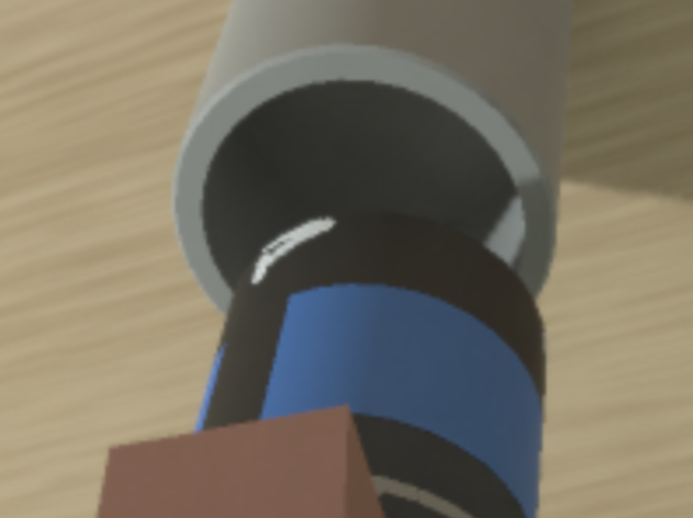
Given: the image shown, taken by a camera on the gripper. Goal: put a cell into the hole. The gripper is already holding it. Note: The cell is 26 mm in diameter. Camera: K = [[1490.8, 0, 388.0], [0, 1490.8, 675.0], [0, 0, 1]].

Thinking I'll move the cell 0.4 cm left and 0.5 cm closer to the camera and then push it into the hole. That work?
Yes. It's already straight, so go ahead.
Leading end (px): (386, 348)
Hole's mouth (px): (362, 232)
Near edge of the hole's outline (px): (388, 84)
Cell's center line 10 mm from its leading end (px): (372, 432)
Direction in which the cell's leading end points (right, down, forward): [0.11, -0.77, 0.62]
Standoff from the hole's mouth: 0.8 cm
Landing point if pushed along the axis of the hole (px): (397, 287)
